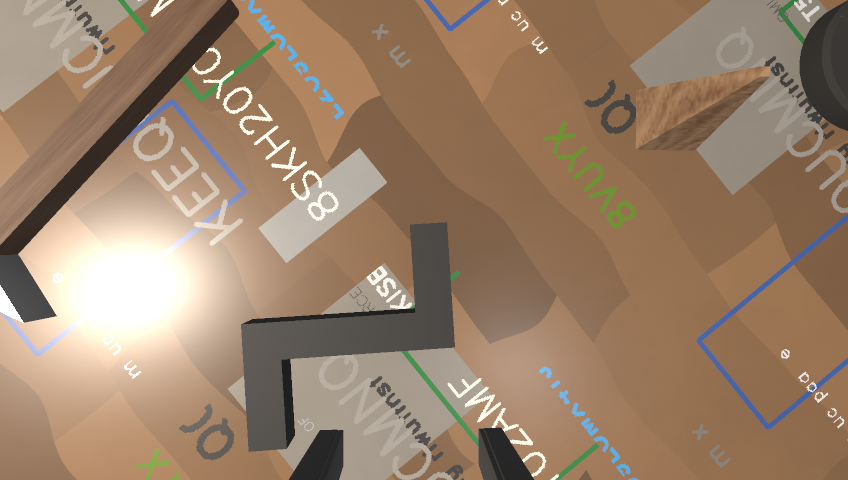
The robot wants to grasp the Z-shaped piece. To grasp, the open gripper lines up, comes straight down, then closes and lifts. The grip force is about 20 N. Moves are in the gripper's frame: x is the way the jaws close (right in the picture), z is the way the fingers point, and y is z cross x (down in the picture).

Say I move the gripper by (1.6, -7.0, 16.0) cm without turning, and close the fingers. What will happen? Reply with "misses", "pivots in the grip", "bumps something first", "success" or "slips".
success

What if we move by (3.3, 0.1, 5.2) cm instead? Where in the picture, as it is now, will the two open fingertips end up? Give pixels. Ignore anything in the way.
(443, 394) and (540, 393)
